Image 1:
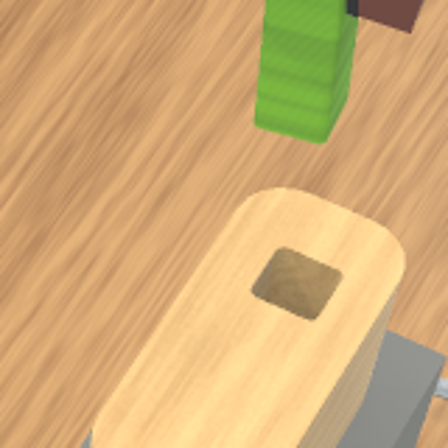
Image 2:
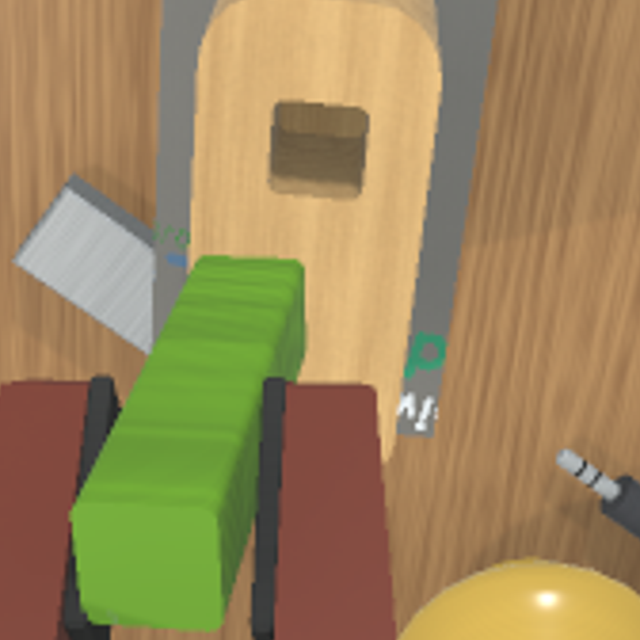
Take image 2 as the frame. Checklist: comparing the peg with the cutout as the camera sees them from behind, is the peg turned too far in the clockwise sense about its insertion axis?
No
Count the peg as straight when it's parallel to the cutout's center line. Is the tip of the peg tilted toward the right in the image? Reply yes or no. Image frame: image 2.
yes
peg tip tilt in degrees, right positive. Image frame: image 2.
5
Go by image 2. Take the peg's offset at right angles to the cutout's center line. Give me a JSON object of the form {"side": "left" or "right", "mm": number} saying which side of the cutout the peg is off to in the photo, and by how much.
{"side": "left", "mm": 4.2}
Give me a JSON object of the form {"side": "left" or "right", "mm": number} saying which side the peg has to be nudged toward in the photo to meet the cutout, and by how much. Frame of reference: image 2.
{"side": "right", "mm": 4.2}
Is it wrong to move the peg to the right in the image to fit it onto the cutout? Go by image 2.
No
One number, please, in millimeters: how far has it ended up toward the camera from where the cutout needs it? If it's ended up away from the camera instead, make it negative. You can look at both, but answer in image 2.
-3.3 mm
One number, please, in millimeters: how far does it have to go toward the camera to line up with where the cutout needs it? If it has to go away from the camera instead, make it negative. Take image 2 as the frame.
+3.3 mm
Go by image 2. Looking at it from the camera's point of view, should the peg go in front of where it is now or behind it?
front
